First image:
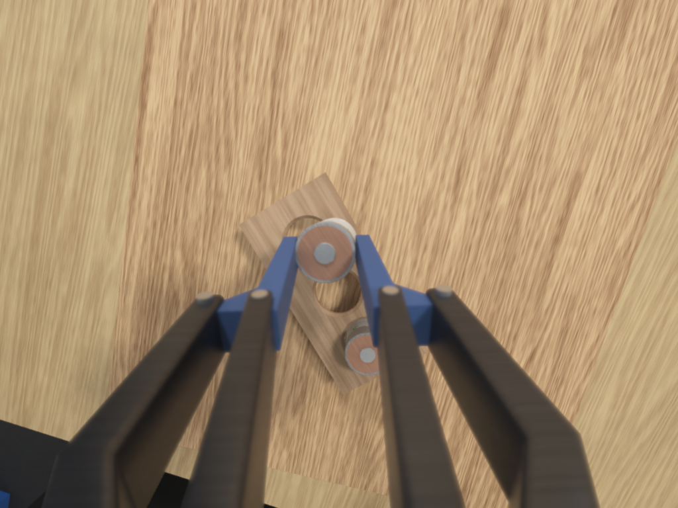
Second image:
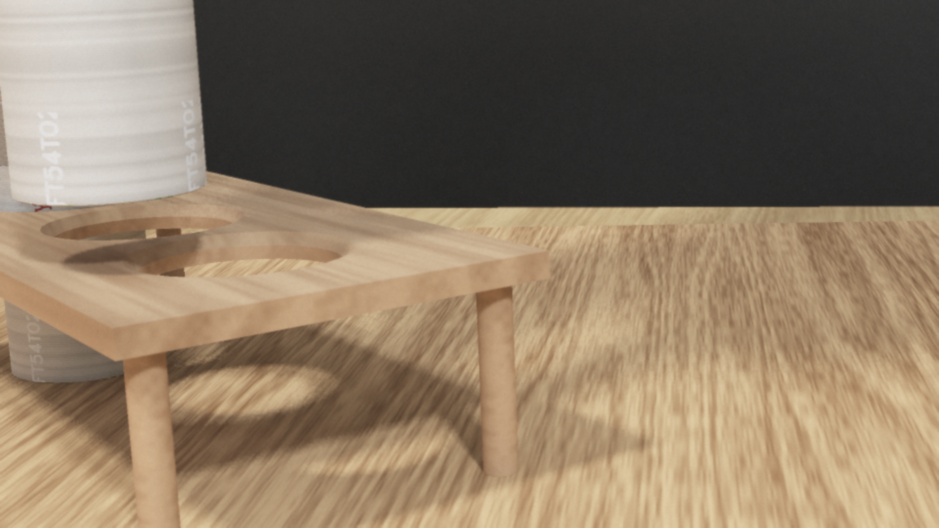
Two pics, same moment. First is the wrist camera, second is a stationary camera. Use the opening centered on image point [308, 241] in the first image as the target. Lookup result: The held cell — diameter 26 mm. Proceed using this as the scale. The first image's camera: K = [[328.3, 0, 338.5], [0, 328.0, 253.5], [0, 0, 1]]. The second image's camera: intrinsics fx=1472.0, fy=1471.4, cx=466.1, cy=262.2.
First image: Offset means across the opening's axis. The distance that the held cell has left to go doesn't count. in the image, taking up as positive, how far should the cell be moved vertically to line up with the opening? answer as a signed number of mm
-2 mm
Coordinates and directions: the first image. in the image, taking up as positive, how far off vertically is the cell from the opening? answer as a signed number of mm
+2 mm
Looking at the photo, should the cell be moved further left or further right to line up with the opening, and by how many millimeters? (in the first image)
Further left, 17 mm
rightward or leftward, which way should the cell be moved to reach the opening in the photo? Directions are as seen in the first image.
leftward
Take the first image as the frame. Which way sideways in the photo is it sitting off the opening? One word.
right
